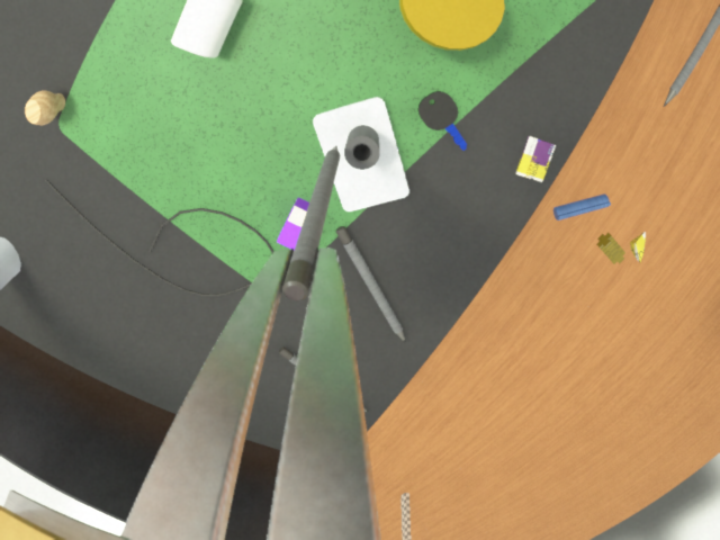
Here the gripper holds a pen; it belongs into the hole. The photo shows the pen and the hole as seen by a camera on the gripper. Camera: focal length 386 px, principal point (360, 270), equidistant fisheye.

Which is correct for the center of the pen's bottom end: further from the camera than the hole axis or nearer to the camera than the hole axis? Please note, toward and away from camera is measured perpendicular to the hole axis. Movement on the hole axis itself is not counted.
nearer

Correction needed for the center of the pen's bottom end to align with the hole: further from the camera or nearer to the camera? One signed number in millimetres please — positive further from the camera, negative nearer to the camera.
1.5

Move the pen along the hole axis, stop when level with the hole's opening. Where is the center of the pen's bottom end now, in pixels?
(336, 145)

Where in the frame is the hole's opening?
(361, 153)

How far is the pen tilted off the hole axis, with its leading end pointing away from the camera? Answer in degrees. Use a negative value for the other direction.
-5.7

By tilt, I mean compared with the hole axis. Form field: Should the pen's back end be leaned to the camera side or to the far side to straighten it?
The back end should be leaned 5.7° to the camera side.

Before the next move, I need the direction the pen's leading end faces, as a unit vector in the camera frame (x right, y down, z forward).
[0.05, -0.62, 0.78]

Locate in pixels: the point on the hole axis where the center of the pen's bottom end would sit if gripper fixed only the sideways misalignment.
(361, 153)

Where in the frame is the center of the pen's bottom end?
(336, 145)

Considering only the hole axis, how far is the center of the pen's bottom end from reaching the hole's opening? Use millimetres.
Unclear at this size: probably 0 to 16 mm. A closer look would help.
